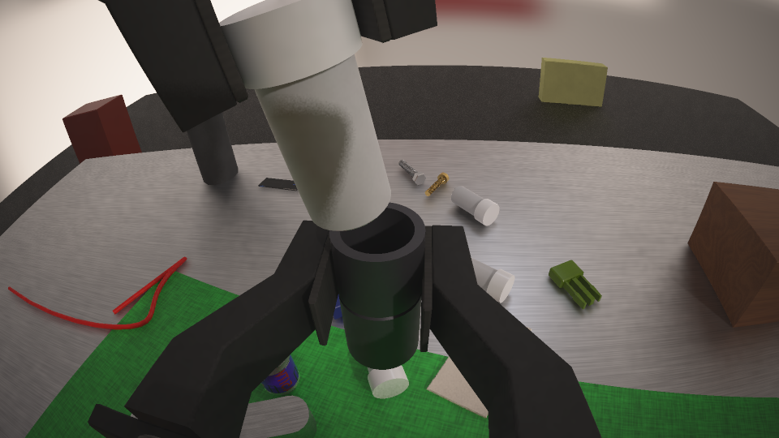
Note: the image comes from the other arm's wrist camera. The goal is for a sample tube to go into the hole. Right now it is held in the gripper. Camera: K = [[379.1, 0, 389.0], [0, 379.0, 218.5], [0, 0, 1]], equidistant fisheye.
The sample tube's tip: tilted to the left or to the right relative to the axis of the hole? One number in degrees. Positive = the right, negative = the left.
+11

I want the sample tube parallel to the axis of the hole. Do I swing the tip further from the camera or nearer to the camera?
Nearer

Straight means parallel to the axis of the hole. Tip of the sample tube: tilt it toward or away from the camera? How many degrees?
Toward, 5°

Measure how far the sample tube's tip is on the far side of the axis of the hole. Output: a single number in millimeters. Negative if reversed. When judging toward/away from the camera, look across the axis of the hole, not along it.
-6.9

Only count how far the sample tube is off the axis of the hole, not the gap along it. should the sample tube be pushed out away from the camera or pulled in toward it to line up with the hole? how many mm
pushed out away from the camera, 6.9 mm
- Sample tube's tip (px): [350, 203]
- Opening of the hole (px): [377, 228]
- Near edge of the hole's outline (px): [379, 253]
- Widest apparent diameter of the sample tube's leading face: 76 px
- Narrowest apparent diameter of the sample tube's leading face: 47 px
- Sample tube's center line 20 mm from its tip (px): [322, 124]
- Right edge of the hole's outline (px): [414, 226]
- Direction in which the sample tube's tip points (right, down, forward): [0.21, 0.72, 0.67]
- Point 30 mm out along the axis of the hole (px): [372, 115]
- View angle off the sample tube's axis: 52 degrees
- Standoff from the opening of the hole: 12.9 mm
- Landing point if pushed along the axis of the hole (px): [355, 248]
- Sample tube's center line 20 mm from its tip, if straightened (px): [343, 116]
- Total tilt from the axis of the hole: 12 degrees
